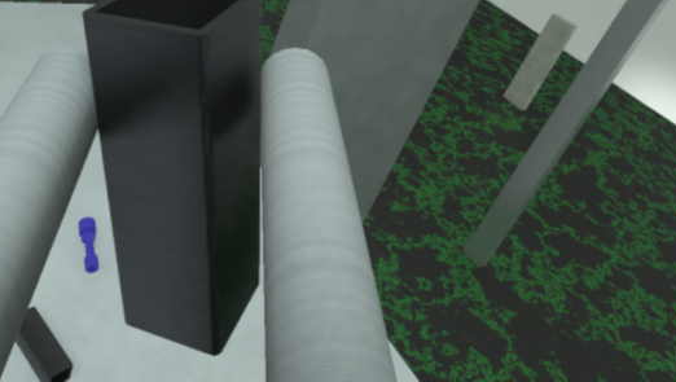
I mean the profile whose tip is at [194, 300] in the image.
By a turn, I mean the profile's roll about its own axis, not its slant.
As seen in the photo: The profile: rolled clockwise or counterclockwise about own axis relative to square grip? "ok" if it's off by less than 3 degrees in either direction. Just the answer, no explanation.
Clockwise
